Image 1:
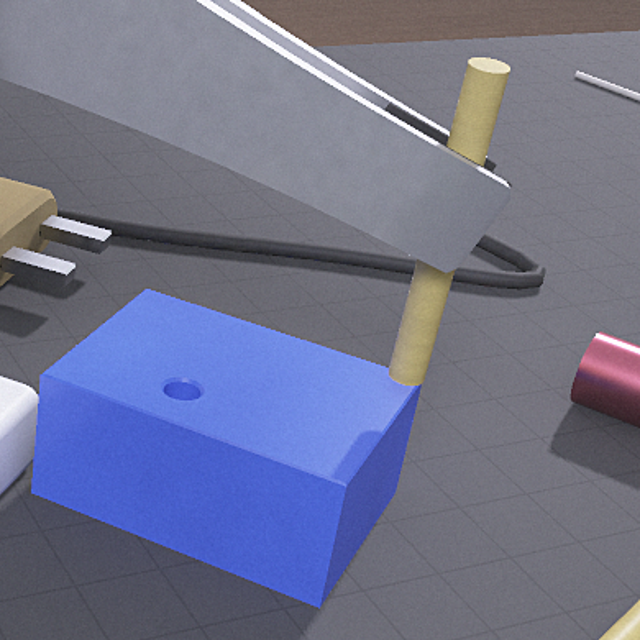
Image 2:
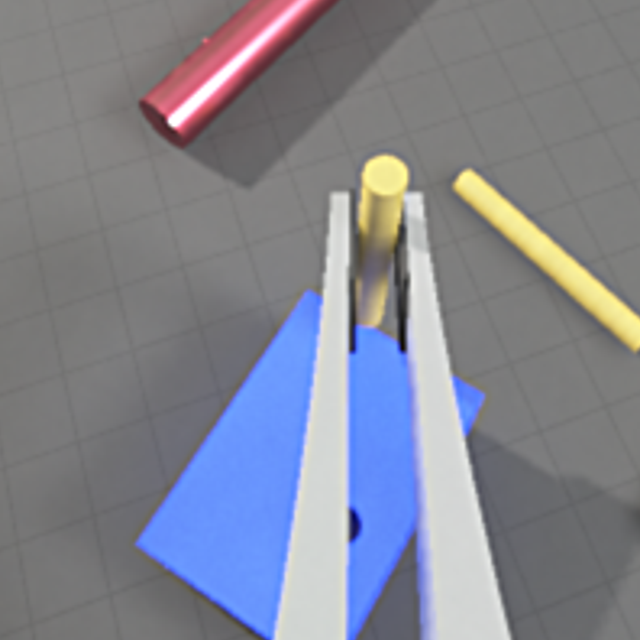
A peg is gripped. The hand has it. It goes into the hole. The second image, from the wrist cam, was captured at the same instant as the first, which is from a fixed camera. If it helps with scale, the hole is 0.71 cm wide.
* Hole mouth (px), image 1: (182, 388)
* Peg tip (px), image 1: (406, 375)
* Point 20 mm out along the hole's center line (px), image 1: (195, 294)
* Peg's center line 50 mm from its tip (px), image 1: (473, 124)
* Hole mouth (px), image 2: (344, 524)
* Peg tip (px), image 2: (366, 313)
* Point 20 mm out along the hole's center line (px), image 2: (343, 507)
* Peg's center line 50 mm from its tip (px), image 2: (381, 205)
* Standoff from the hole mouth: 0.8 cm
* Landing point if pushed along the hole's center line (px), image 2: (365, 325)
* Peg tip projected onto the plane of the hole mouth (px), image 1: (397, 410)

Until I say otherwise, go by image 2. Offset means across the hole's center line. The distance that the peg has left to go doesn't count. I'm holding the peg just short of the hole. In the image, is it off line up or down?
up

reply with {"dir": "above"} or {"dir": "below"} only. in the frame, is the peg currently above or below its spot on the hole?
{"dir": "above"}

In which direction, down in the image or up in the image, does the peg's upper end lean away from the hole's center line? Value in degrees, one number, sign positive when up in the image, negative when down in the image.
1

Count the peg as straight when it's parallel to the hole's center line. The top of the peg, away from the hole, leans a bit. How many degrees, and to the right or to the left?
2° to the right

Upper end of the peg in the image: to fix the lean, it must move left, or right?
left
